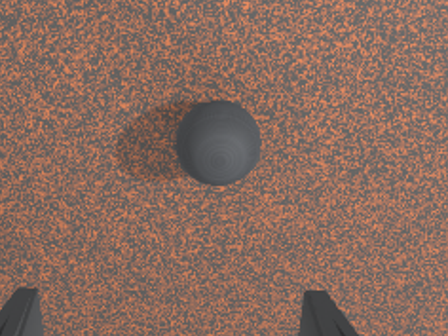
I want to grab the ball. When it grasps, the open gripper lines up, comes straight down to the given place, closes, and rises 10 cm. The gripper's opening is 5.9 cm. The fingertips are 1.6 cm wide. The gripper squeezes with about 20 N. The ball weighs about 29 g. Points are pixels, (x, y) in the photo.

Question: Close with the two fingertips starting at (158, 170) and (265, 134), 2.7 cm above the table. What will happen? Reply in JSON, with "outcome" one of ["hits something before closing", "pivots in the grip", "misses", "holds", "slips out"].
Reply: {"outcome": "holds"}
